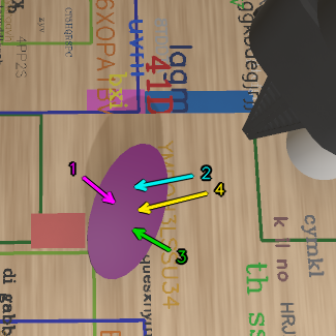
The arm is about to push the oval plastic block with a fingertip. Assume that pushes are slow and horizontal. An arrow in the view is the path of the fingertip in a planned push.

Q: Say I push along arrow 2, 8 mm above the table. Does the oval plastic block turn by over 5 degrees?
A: Yes.
